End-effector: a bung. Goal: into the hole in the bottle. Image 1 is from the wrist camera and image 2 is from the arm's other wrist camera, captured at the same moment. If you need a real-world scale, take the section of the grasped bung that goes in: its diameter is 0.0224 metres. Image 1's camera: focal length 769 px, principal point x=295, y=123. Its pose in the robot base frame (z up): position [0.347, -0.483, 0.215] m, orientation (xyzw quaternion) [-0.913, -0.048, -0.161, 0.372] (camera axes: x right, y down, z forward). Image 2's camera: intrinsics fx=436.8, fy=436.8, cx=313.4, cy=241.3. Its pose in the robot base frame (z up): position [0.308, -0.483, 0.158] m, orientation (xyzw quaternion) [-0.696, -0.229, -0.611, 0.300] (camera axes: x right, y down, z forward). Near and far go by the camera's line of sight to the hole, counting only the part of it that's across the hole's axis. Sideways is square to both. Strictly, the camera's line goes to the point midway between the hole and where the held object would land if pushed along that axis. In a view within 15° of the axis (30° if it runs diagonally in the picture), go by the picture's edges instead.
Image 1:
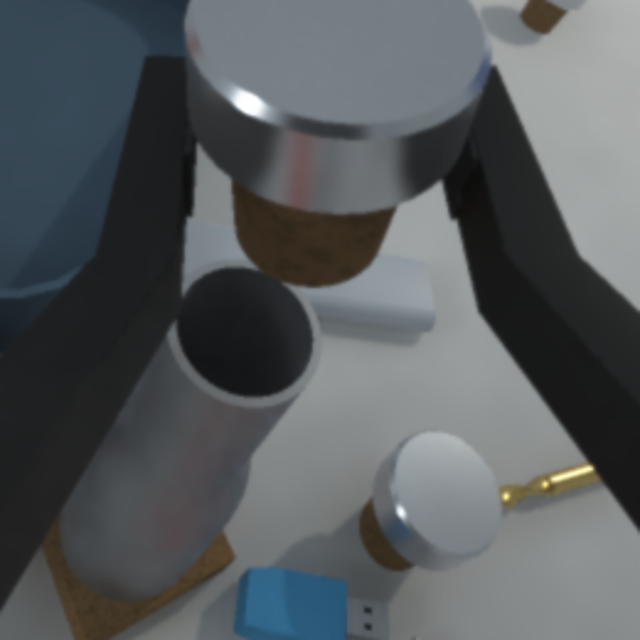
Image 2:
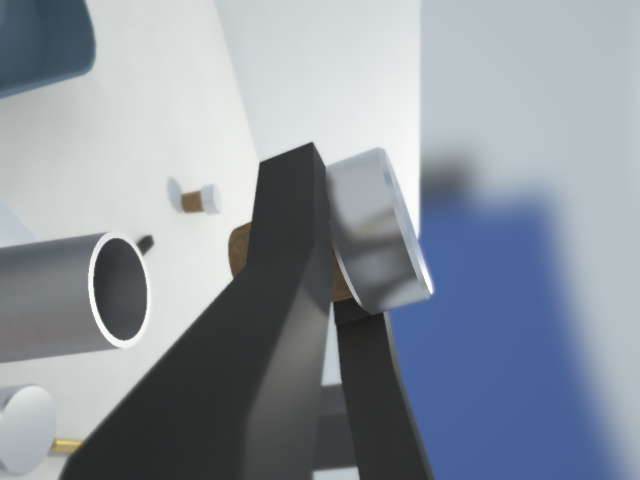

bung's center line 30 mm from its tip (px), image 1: x=335, y=53
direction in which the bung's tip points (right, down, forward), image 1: [-0.08, 0.69, 0.72]
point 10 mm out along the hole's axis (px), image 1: x=265, y=296

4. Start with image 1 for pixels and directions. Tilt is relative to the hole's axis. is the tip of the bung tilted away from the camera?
yes

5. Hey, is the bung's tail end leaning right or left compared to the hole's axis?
left

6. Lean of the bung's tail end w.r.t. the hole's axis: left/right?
left

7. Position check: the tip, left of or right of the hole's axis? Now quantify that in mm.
0 mm
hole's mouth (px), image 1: x=246, y=328
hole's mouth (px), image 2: x=123, y=288
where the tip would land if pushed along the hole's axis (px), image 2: x=123, y=288
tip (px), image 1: x=309, y=222
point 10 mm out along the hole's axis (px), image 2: x=166, y=282
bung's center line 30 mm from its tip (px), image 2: x=385, y=228
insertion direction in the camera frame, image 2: [-0.99, 0.14, 0.07]
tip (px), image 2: x=252, y=271
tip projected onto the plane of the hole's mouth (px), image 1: x=246, y=328

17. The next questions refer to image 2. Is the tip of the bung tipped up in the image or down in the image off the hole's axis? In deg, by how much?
down, 9 degrees

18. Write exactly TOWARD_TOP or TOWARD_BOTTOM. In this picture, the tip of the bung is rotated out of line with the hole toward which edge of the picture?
TOWARD_BOTTOM

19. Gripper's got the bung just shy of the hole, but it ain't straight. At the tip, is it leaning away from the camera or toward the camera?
Away
